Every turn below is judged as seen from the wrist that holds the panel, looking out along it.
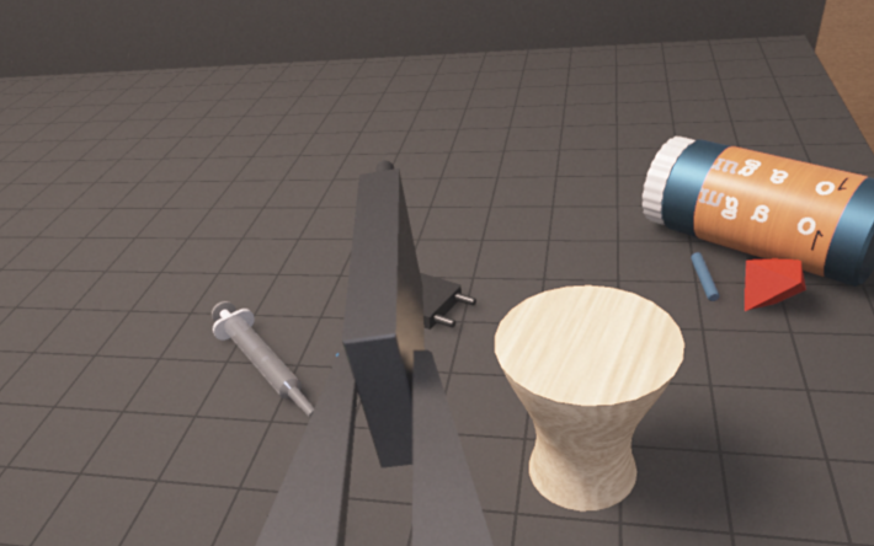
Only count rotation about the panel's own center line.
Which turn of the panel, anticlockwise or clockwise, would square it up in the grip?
Clockwise
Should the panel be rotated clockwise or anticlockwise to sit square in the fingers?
Clockwise
